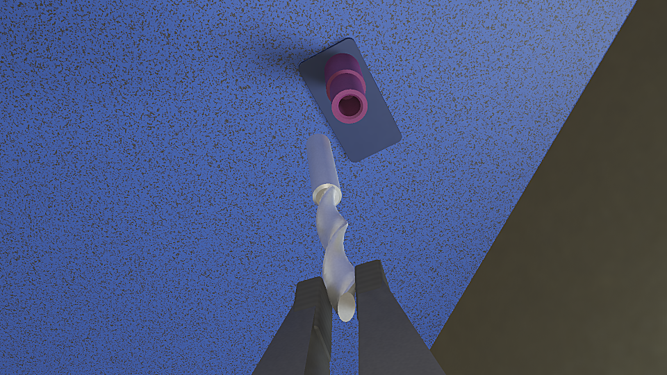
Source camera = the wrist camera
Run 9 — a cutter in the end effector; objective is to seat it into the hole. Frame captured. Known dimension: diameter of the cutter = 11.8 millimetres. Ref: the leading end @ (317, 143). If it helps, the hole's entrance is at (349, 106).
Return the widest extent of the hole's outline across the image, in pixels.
22
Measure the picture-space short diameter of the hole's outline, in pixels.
21
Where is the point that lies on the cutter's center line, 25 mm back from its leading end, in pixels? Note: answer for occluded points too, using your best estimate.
(322, 167)
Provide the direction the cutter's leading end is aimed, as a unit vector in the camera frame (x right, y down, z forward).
[-0.10, -0.50, 0.86]
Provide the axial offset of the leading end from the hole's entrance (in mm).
36.7
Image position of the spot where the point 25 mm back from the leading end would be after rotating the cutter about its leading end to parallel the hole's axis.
(319, 167)
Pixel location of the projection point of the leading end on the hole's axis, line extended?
(355, 133)
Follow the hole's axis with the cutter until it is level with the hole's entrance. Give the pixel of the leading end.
(316, 115)
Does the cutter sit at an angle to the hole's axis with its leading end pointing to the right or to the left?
Left
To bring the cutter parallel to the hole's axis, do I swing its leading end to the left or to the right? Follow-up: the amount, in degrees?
3° right
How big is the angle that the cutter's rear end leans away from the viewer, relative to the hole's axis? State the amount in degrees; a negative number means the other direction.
1
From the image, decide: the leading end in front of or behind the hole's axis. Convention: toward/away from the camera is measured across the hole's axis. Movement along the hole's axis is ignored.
Behind
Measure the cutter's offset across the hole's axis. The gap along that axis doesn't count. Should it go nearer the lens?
Yes
